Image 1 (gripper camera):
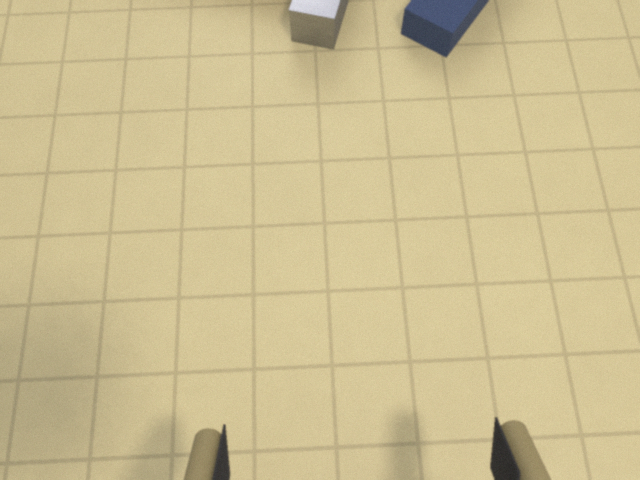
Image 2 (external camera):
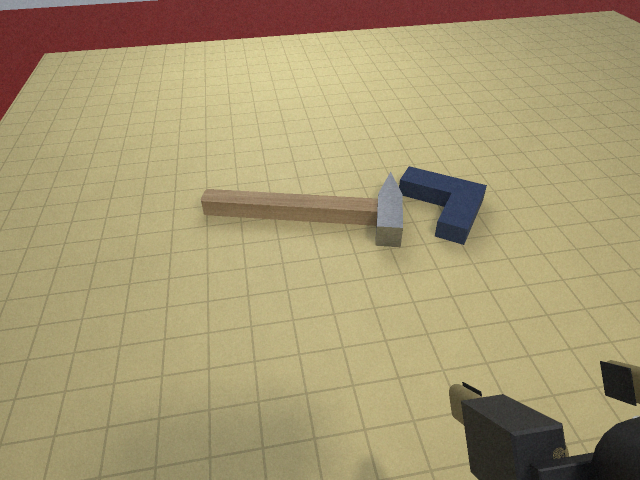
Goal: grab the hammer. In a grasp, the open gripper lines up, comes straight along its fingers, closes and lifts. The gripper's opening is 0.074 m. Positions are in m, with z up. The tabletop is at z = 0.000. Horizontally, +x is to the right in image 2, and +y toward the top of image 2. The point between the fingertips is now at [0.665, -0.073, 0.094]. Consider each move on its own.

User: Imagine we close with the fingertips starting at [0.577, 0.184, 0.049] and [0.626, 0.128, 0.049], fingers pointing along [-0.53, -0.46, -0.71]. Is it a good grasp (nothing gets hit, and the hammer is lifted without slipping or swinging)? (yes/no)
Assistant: no

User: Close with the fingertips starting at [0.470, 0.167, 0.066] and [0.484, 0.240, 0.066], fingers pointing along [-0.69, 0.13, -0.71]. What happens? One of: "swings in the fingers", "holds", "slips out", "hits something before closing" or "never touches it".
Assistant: never touches it

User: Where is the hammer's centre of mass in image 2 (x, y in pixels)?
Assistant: [377, 211]

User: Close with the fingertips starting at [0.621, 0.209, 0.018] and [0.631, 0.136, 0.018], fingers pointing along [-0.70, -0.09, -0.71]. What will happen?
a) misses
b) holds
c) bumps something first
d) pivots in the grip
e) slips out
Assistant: c

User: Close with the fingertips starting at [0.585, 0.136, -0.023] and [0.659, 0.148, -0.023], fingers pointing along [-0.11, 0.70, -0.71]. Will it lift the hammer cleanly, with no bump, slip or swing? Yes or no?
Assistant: No
